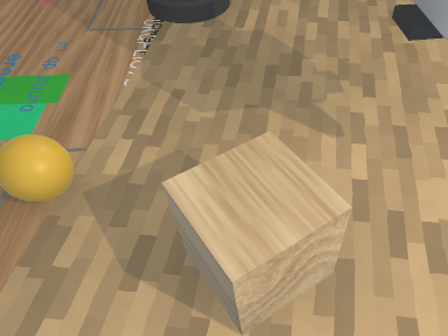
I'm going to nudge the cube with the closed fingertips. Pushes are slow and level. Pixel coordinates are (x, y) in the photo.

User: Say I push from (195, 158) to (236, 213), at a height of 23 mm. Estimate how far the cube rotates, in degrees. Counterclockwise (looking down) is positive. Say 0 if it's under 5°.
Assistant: 0
